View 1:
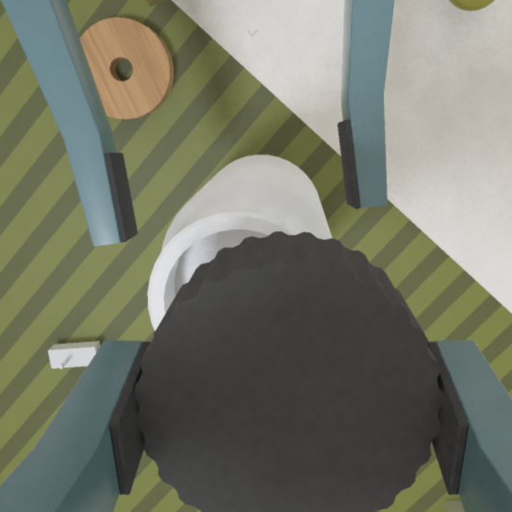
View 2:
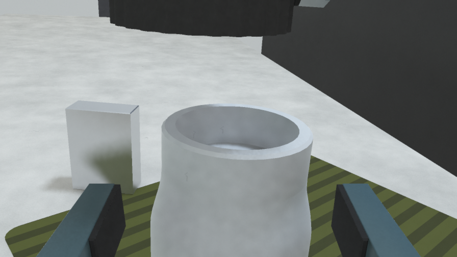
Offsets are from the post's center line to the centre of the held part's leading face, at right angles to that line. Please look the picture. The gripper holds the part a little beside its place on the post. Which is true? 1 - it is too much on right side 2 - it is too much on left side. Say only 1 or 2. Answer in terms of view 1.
1

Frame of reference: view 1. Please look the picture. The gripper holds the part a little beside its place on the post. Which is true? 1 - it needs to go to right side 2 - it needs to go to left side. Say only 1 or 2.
2
